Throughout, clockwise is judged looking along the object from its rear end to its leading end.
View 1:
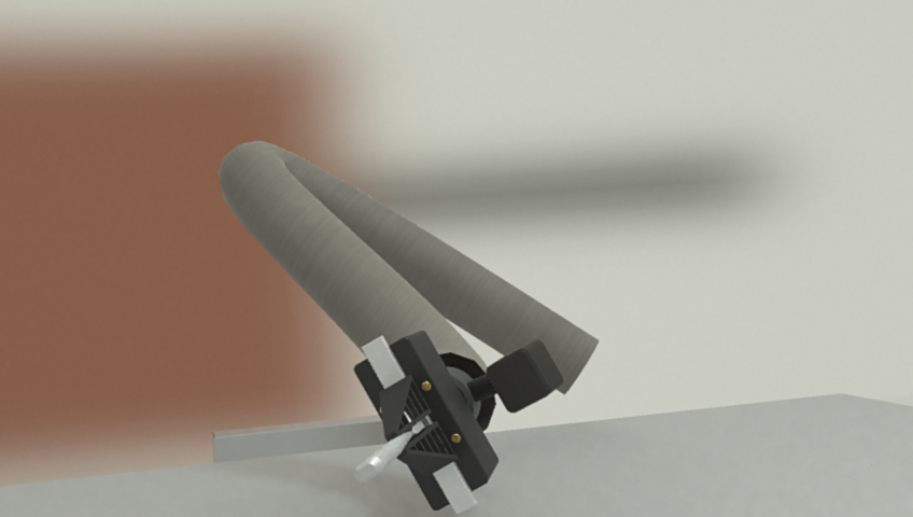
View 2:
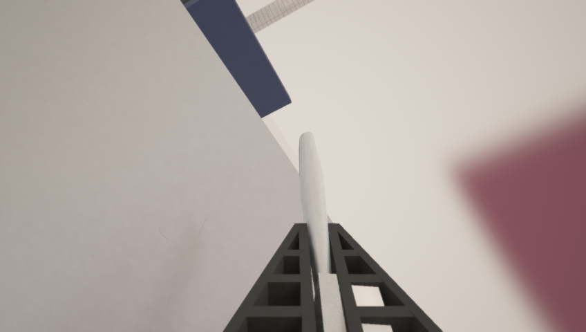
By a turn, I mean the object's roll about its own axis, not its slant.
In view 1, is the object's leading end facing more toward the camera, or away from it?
Toward
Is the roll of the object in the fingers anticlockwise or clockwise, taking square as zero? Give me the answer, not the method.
Clockwise
